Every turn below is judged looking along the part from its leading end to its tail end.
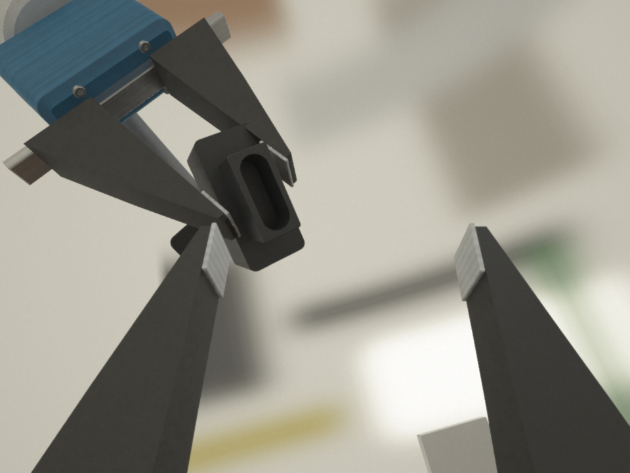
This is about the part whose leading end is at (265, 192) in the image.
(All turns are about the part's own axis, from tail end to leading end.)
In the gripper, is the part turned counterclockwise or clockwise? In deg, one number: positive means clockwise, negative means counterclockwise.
18
